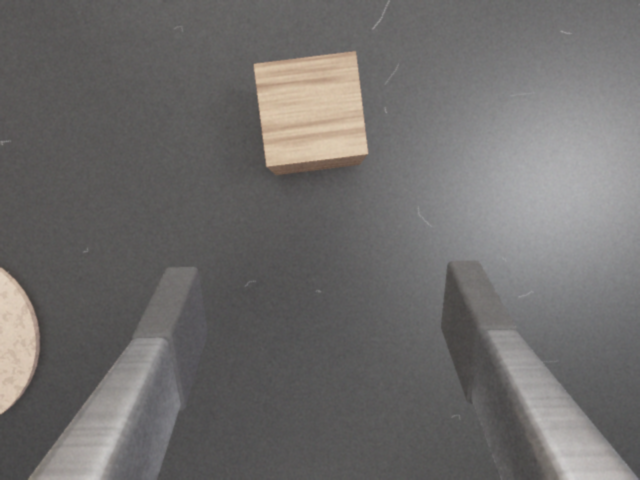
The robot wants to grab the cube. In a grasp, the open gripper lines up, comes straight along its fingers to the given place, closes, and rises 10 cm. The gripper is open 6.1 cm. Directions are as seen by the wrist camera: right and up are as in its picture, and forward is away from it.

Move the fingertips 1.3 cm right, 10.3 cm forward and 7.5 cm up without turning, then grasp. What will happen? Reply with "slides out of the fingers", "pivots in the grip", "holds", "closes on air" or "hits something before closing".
hits something before closing

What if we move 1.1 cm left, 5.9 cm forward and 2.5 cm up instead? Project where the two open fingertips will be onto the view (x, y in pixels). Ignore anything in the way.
[210, 215] and [376, 211]

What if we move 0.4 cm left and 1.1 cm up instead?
[188, 257] and [428, 251]

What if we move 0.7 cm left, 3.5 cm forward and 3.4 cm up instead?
[206, 183] and [396, 179]

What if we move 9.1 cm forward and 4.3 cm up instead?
[251, 175] and [392, 172]
